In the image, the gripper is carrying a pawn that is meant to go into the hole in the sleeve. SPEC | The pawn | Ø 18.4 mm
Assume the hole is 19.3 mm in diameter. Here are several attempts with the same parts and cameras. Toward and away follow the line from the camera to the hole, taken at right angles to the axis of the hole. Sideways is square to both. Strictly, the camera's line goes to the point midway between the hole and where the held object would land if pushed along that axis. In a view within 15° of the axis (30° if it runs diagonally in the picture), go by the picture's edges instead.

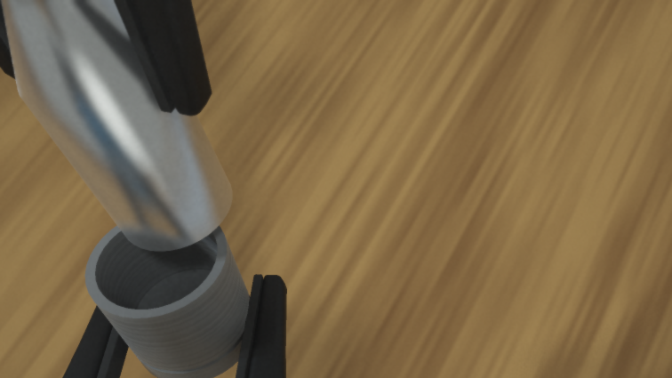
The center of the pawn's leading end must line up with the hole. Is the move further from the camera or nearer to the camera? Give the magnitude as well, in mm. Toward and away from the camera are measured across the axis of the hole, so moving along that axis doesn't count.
4.7 mm nearer

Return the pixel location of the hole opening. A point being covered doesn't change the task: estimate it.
(157,258)

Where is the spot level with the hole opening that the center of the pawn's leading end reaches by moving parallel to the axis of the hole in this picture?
(185,223)

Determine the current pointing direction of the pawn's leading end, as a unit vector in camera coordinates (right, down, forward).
[0.08, 0.60, 0.80]

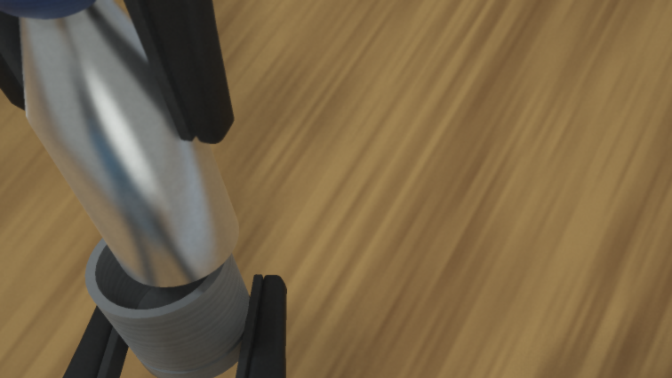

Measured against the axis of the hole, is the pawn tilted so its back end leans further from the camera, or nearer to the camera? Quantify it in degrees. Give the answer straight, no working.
1° further

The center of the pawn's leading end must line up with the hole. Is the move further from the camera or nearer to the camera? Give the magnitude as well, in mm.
3.0 mm further

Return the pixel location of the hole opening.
(157,258)

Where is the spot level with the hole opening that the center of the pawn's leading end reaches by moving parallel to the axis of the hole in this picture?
(189,259)

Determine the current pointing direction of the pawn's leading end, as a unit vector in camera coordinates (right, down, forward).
[0.01, 0.62, 0.78]

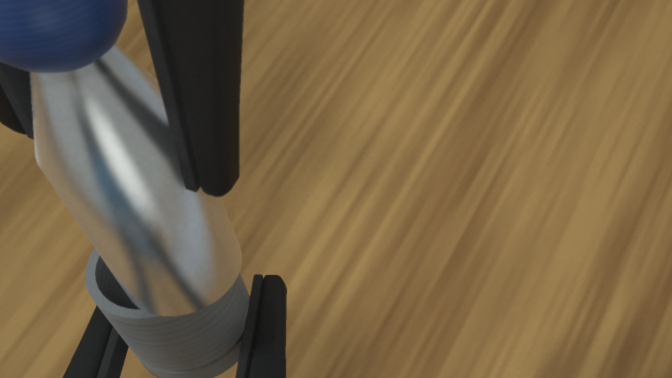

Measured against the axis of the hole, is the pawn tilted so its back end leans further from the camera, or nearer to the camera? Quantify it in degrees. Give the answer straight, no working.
0°

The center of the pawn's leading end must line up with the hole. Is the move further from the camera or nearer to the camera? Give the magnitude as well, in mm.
4.7 mm further

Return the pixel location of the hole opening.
(157,258)

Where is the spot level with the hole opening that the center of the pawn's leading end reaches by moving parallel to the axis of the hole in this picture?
(185,269)

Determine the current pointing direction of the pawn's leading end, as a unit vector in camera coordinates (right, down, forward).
[0.01, 0.61, 0.79]

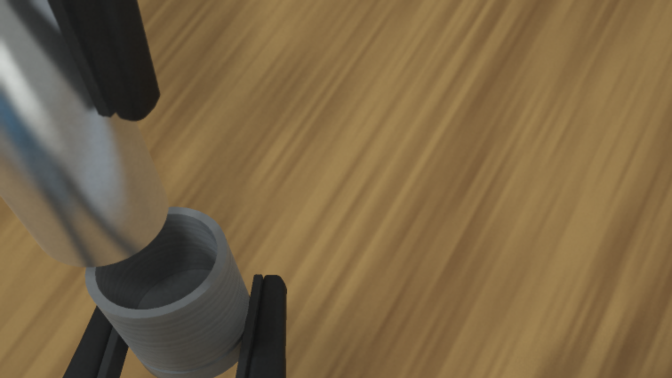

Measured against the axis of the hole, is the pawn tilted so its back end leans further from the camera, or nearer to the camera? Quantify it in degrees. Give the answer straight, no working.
7° nearer

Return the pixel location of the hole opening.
(157,258)

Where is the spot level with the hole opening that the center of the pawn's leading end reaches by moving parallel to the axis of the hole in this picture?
(134,263)

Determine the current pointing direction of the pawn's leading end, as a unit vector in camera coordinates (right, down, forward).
[-0.08, 0.54, 0.83]

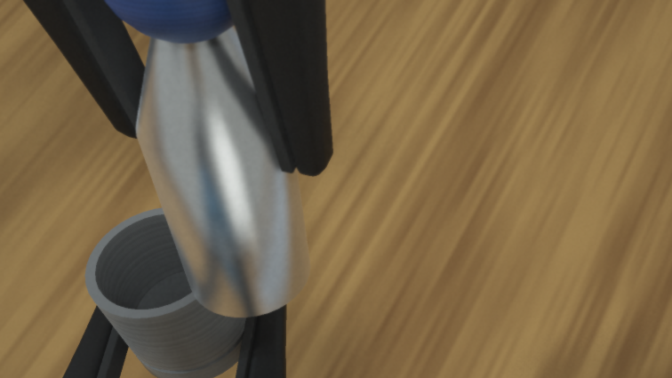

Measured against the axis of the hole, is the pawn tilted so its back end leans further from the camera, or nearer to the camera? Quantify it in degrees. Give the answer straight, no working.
4° further

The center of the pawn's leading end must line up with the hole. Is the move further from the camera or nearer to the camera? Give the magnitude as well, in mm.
11.9 mm further

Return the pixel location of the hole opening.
(157,258)

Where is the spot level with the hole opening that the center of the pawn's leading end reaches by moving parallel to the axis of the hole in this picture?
(253,278)

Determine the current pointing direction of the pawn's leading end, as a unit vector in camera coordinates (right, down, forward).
[-0.04, 0.70, 0.72]

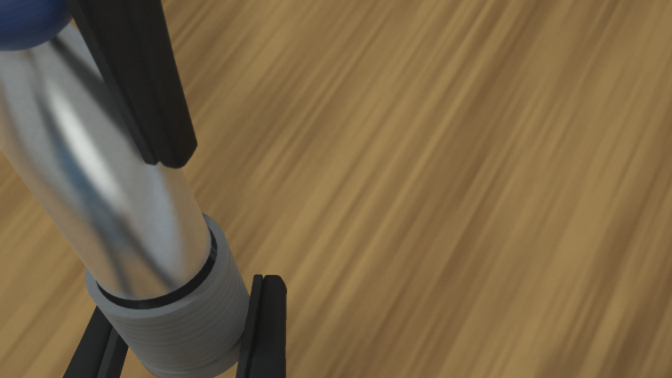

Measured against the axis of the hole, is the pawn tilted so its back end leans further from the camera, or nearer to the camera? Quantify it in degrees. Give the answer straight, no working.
0°

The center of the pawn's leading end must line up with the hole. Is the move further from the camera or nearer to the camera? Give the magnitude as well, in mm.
0.0 mm

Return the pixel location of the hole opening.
(157,258)

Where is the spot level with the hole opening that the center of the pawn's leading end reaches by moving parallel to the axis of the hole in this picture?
(157,258)

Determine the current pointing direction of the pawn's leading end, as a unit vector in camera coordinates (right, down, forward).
[0.01, 0.61, 0.79]

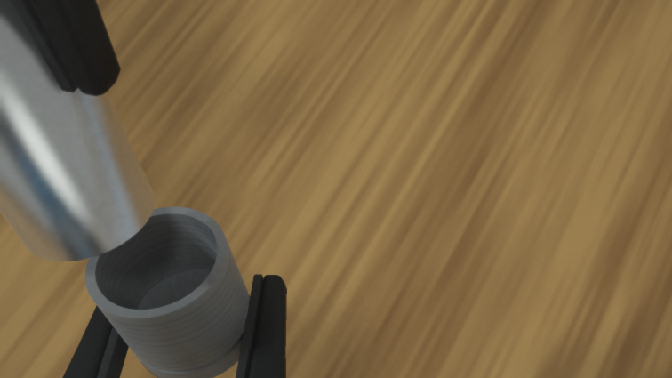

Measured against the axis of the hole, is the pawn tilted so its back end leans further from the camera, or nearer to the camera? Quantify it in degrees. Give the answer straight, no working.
6° further

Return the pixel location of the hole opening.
(157,258)

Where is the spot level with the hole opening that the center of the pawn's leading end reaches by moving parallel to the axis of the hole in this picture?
(124,267)

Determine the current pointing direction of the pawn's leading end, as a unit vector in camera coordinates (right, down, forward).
[0.04, 0.69, 0.72]
